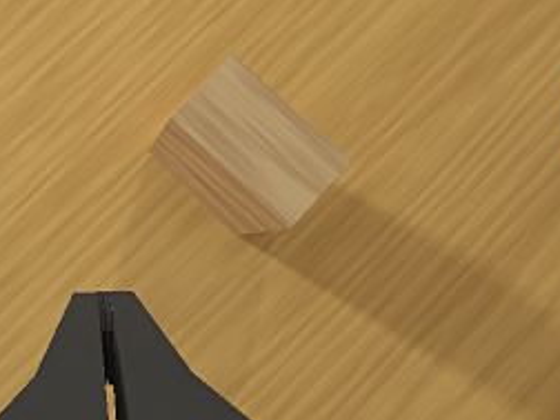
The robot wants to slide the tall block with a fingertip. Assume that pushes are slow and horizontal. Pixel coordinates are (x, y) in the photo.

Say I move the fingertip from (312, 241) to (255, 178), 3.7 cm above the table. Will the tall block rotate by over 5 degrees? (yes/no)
no
